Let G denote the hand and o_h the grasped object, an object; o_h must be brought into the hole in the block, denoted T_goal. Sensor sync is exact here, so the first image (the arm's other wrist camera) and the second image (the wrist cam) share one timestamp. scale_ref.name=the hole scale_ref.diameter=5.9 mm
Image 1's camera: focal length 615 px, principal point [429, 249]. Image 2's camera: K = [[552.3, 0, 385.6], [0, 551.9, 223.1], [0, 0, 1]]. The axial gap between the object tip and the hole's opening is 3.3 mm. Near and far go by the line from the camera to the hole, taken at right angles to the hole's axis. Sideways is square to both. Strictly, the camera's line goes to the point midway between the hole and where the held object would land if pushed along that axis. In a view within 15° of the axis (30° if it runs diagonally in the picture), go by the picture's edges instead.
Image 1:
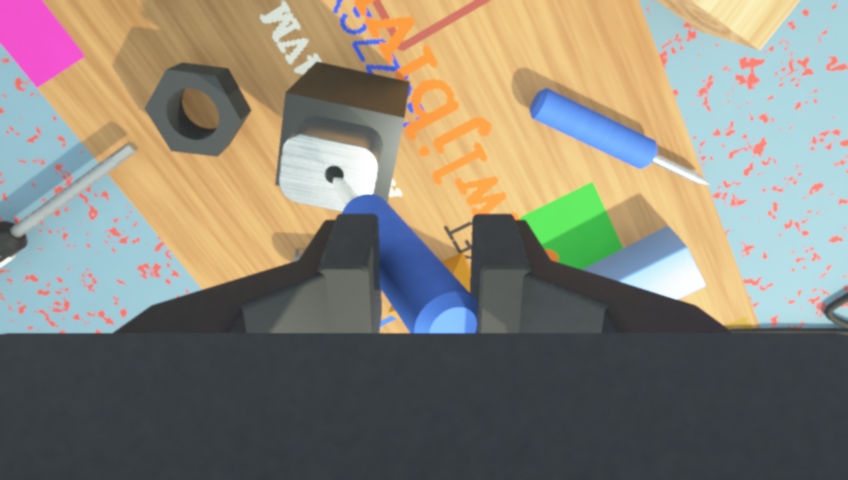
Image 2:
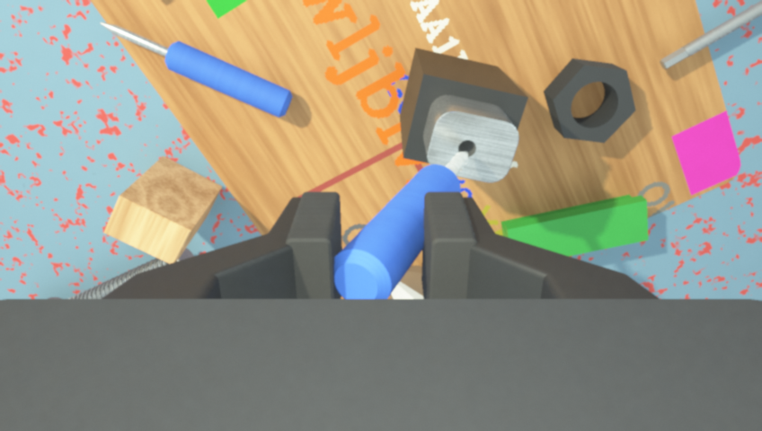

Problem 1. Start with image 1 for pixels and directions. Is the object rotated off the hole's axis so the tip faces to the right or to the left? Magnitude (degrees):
20 degrees left

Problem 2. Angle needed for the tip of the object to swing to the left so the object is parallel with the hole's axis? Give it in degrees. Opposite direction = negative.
-20
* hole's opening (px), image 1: [334, 174]
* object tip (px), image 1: [334, 178]
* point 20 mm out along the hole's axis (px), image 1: [323, 199]
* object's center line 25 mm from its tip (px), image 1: [358, 208]
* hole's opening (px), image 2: [467, 148]
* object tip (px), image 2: [466, 152]
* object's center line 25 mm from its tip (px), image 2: [444, 178]
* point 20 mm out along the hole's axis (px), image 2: [476, 170]
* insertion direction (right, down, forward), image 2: [0.00, -0.44, 0.90]
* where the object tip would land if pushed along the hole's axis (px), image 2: [465, 148]
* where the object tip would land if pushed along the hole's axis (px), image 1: [336, 174]
